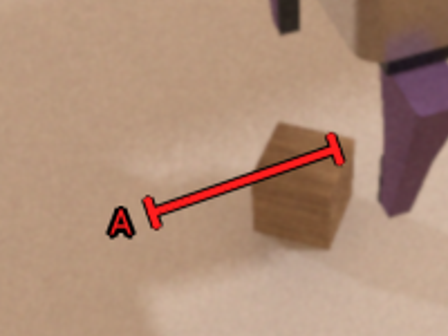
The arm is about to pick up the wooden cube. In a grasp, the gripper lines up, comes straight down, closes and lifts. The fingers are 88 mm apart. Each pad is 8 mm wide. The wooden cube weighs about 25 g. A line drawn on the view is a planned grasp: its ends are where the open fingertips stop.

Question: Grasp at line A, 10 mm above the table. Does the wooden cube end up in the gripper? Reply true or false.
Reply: false
